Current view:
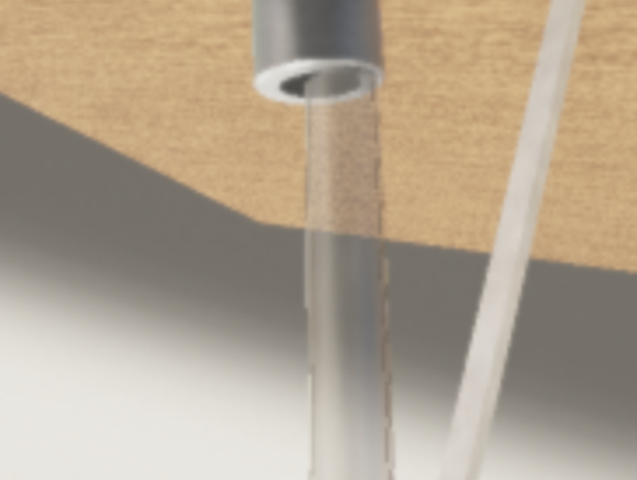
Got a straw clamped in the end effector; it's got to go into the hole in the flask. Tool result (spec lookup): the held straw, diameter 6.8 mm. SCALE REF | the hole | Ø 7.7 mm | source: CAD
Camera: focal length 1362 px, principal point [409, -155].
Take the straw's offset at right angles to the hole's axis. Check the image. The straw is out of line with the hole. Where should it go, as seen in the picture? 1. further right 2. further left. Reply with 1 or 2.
2
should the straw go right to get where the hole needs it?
no
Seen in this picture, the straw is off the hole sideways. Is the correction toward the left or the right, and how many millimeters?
Toward the left, 2.0 mm
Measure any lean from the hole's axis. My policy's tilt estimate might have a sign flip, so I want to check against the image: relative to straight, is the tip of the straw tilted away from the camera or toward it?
The tip is tilted away from the camera.
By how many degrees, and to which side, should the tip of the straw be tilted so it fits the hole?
2° to the left
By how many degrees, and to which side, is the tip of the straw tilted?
2° to the right
